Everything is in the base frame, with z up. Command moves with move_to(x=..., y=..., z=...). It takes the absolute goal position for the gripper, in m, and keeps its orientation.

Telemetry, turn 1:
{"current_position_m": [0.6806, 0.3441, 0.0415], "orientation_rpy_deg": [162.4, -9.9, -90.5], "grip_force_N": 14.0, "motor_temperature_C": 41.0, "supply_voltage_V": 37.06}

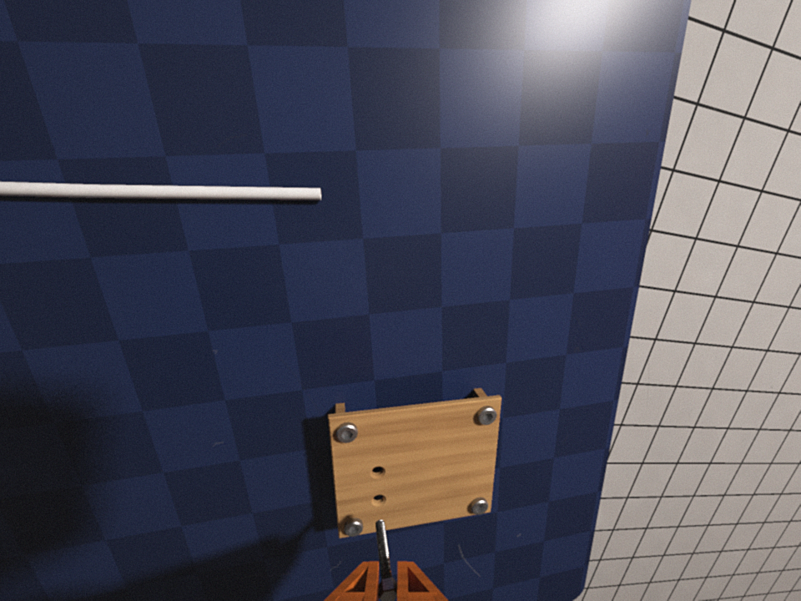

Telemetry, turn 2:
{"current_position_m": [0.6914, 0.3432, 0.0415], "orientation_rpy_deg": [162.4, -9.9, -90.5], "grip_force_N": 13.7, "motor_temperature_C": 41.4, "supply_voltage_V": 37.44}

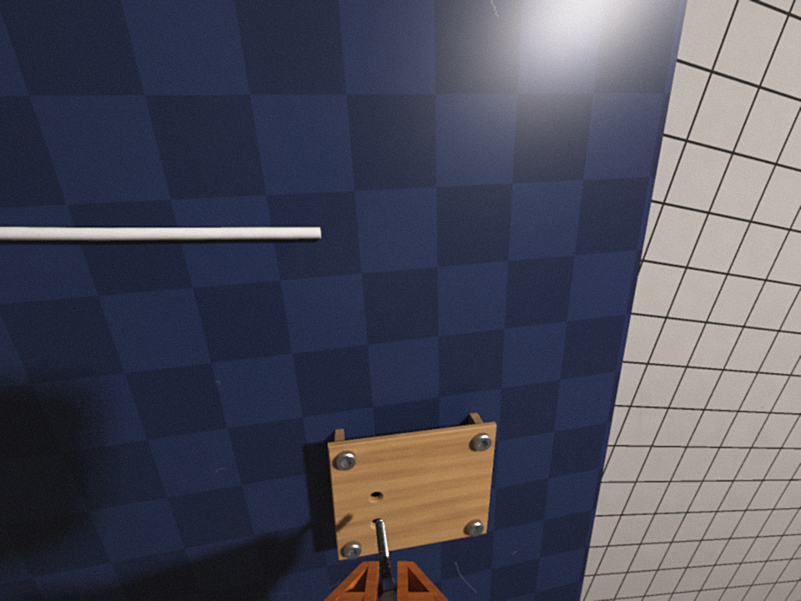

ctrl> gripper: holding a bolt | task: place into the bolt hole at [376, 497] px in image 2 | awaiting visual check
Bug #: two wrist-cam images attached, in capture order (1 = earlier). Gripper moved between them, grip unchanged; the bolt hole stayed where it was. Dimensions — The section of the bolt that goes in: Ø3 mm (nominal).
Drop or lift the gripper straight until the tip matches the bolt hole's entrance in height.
move_to(x=0.6914, y=0.3432, z=0.0298)
